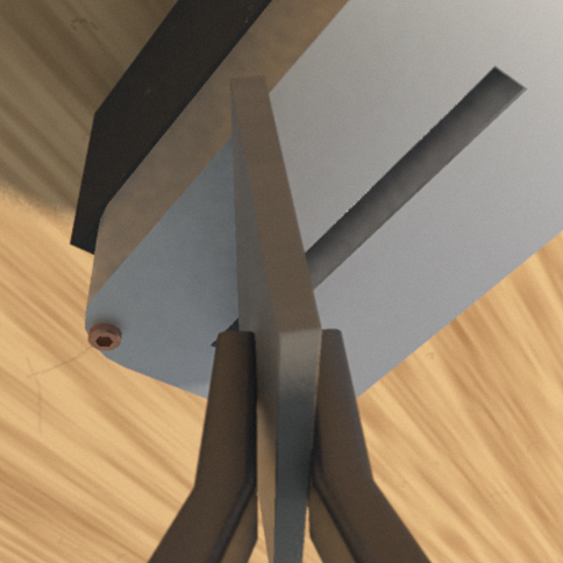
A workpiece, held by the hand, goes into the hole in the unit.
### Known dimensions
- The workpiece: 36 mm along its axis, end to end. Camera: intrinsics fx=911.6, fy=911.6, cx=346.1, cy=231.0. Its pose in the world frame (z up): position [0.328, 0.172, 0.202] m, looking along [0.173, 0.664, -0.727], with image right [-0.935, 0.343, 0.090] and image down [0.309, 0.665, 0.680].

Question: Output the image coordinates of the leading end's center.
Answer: (250, 251)
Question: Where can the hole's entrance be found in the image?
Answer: (351, 231)
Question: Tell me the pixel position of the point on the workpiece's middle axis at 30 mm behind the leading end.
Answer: (283, 443)
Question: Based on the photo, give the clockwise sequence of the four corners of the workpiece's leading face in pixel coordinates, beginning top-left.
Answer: (229, 76), (264, 74), (264, 371), (240, 375)
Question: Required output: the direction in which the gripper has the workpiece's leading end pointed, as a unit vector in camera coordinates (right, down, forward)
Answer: [-0.20, -0.74, 0.64]
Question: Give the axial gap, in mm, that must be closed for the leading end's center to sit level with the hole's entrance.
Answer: 3.3 mm
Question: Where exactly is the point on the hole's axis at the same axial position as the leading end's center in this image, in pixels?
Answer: (353, 247)
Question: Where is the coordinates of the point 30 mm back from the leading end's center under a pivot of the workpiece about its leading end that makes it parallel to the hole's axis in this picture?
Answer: (253, 433)
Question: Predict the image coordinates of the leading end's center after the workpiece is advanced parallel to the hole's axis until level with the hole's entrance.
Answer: (249, 235)
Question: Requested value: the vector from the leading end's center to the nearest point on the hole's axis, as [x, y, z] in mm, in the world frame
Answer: [-13.4, 5.4, 0.0]
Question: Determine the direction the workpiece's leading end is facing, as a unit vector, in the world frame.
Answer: [0.07, -0.13, -0.99]
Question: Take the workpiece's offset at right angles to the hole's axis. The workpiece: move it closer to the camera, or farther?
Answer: Farther
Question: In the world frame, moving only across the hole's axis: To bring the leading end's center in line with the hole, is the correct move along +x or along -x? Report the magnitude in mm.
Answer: -x, 13.4 mm
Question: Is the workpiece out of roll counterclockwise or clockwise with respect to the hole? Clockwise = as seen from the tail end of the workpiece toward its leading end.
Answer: Counterclockwise
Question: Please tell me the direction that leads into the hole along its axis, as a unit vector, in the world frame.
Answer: [0.00, 0.00, -1.00]
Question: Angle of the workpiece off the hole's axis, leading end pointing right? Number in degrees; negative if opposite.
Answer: -6.3
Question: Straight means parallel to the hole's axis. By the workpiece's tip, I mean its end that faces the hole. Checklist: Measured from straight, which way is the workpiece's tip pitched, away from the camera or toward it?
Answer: The tip is pitched 6.0° toward the camera.
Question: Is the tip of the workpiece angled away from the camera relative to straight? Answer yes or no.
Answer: no
